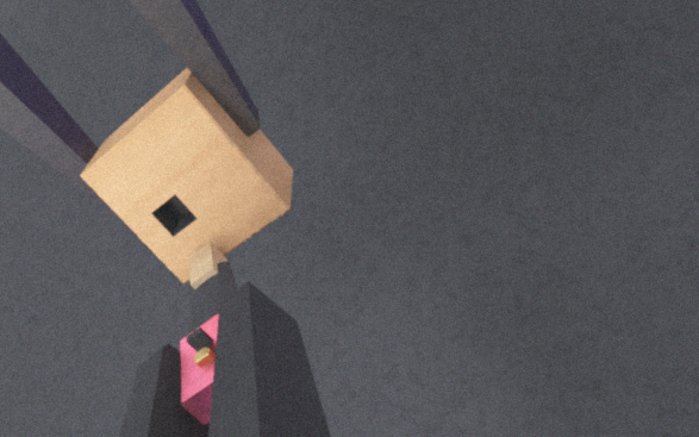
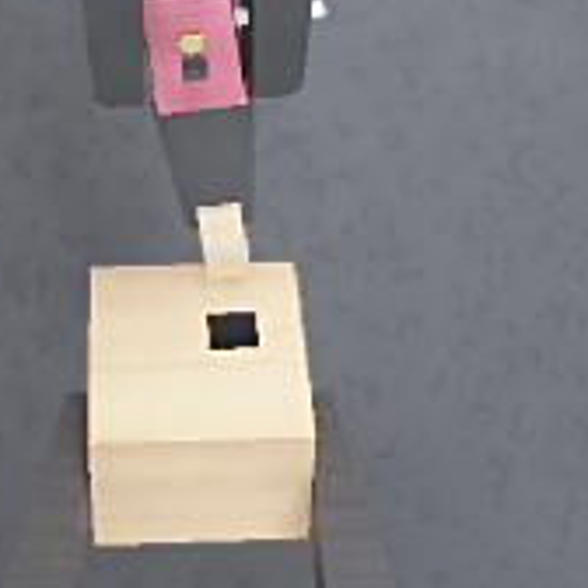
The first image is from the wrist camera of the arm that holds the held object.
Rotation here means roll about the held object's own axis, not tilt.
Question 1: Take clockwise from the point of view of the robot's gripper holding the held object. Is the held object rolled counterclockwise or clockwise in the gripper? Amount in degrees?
6° clockwise
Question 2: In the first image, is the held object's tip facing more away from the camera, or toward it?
away
